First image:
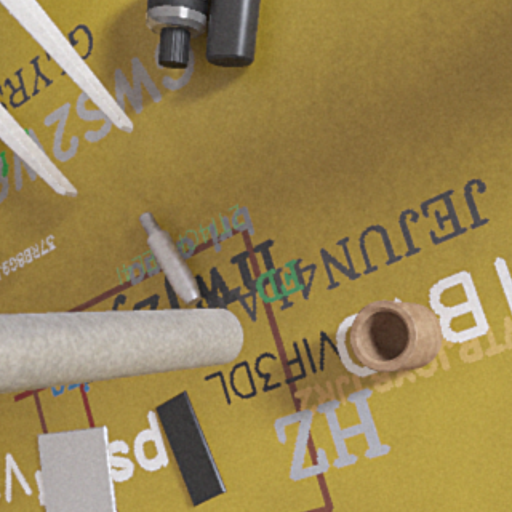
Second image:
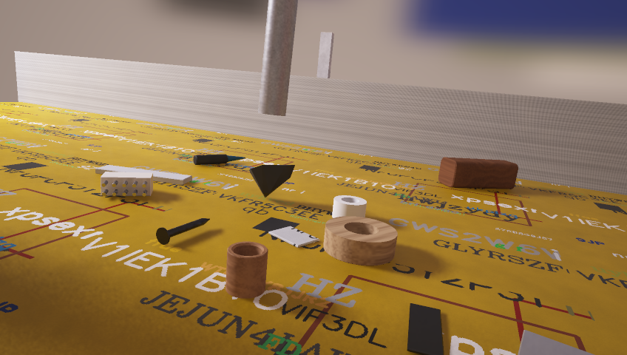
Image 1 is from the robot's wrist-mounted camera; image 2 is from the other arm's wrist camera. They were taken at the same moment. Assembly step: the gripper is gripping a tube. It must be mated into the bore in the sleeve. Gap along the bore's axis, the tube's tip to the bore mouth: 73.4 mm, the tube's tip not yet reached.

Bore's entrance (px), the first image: (382, 336)
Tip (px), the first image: (218, 336)
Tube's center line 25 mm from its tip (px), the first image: (154, 341)
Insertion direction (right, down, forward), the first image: [0.54, -0.02, 0.84]
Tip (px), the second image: (271, 114)
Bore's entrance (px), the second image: (247, 249)
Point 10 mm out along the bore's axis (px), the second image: (248, 231)
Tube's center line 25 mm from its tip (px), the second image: (277, 60)
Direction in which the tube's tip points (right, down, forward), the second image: [-0.12, 0.97, 0.19]
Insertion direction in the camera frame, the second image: [-0.09, 0.97, 0.23]
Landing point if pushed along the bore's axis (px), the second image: (262, 256)
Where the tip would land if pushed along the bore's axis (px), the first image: (348, 337)
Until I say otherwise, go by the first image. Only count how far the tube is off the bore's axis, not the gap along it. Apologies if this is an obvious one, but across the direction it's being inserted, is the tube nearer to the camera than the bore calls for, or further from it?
further
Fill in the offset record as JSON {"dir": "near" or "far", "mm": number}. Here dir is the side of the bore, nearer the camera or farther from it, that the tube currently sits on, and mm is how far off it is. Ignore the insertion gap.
{"dir": "far", "mm": 11.2}
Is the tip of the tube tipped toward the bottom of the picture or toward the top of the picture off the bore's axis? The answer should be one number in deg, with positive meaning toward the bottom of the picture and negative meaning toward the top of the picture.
-3
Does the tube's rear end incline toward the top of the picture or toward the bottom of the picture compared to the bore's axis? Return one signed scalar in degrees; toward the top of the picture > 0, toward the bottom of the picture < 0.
-3
